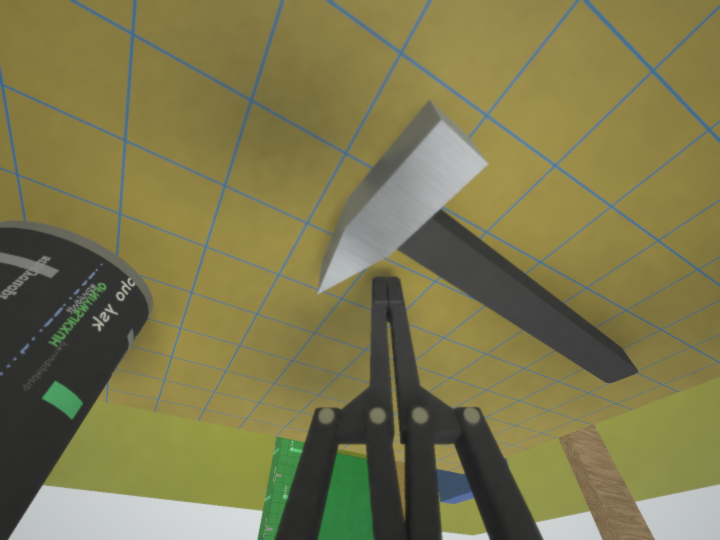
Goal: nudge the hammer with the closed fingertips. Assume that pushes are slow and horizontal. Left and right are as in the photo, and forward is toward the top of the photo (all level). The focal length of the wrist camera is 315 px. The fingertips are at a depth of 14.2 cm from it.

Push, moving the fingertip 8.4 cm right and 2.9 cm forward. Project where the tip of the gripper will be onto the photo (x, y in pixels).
[603, 235]

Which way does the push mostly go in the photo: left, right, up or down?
right

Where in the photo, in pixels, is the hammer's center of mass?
[414, 220]

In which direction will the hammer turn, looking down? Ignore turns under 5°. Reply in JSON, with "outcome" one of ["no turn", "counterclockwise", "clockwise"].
{"outcome": "counterclockwise"}
